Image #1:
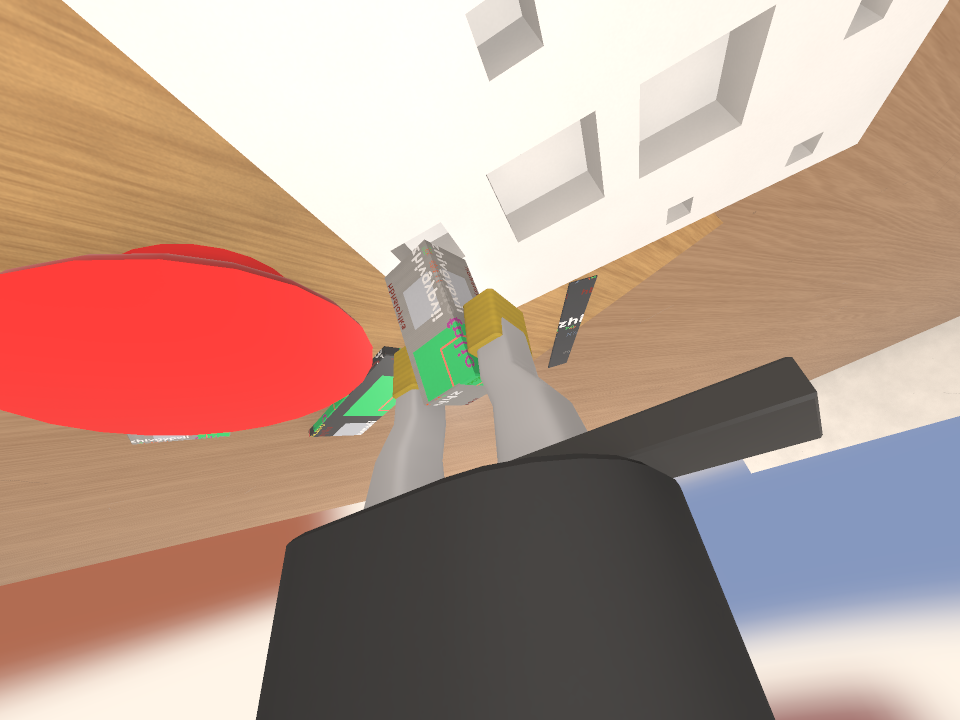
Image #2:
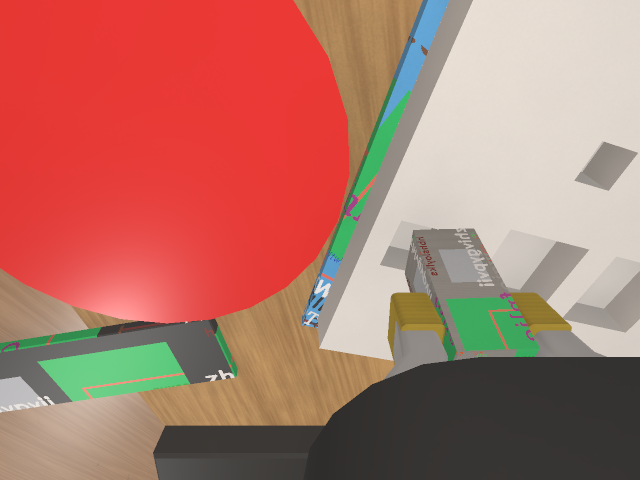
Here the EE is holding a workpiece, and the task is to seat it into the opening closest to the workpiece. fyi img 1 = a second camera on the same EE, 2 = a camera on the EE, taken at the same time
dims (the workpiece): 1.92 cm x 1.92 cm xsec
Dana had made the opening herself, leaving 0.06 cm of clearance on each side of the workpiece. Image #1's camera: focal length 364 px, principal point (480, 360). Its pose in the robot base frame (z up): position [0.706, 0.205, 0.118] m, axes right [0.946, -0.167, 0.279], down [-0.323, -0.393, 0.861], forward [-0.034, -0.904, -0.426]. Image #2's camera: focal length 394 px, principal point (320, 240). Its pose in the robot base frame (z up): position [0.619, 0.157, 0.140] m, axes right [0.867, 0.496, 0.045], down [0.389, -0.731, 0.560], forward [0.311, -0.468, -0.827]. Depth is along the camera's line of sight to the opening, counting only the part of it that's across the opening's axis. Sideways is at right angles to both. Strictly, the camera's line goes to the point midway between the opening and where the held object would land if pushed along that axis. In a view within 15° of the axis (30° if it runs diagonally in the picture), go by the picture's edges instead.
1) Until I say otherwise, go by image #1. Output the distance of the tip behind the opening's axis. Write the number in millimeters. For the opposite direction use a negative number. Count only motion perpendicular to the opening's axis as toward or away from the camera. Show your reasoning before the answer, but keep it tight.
Image #1: tip at (425, 267), opening at (429, 253)
Image #2: tip at (437, 251), opening at (415, 249)
Let g be the gap along the axis, d the offset away from image #1's camera, and s the offset to the right in image #1
s ≈ -2.7 mm
In image #1 it looks 3.7 mm out along the axis: 0.73 g + 0.68 d + 0.01 s = 3.7
In image #2 it looks 6.2 mm across the axis (right is positive): -0.88 d + 0.48 s = 6.2
Solving: g = 13.0 mm, d = -8.5 mm
Answer: -8.5
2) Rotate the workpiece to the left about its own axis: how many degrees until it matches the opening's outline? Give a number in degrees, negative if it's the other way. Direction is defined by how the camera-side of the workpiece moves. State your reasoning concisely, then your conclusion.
Across its tip, its midline runs from (407, 283) to (444, 250)
Matched to the opening, that would run from (402, 280) to (449, 253)
So it's rolled about 17° to the left
Answer: -17
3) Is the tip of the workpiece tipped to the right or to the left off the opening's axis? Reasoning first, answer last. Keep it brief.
Tip at (425, 267)
30 mm back along its center line: (454, 347)
If it were straight, that would be at (447, 345)
The difference has a component of 5.9 px to the right
At about 3.41 px/mm, that's 5.9 / 3.41 = 1.7 mm
Its back end leans asin(1.7 / 30) = 3° that way, so its tip points to the left
Answer: Left
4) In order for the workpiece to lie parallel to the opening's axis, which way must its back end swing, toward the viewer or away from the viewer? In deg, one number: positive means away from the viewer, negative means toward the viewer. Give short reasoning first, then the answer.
If it were straight, the workpiece would be seen about 49° from end-on
It's seen about 54° from end-on
Its back end leans 54 - 49 = 5° away from the viewer, so its tip points toward the viewer
Answer: -5
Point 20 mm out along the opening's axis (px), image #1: (442, 297)
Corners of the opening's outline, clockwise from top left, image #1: (390, 251), (440, 222), (465, 256), (420, 280)
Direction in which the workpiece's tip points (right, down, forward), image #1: [-0.34, -0.88, 0.34]
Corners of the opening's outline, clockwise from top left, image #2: (401, 220), (453, 233), (428, 275), (379, 265)
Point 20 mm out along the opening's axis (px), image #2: (430, 285)
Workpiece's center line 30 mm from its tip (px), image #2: (467, 324)
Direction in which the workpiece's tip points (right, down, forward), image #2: [-0.04, -0.64, 0.77]
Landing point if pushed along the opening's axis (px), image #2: (426, 229)
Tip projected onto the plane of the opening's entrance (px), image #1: (417, 238)
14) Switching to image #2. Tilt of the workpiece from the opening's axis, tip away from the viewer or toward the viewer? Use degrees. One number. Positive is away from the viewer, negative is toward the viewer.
-5
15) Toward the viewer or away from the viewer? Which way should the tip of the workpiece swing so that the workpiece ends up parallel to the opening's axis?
Away
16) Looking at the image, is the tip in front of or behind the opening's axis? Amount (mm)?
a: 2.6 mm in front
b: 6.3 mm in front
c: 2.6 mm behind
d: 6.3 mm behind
b
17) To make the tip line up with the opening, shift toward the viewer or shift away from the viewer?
Away
